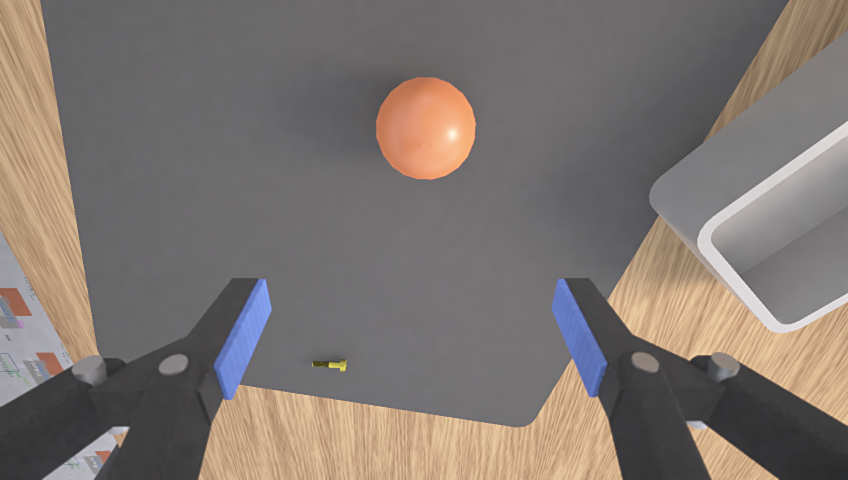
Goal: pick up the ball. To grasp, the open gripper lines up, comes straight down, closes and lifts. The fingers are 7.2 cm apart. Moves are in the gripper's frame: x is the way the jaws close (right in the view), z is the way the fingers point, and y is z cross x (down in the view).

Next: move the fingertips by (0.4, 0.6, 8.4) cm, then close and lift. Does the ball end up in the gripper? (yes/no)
no

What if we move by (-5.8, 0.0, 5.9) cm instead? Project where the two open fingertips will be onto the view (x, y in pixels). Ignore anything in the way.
(155, 194) and (352, 195)

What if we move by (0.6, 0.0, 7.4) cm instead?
(339, 179) and (517, 180)

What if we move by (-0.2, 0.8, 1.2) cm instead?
(280, 290) and (532, 290)

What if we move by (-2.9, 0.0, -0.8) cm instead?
(134, 314) and (442, 314)

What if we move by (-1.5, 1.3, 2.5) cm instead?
(251, 279) and (479, 279)

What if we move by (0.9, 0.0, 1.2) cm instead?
(312, 268) and (572, 268)

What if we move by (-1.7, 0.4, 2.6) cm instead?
(238, 251) and (472, 251)
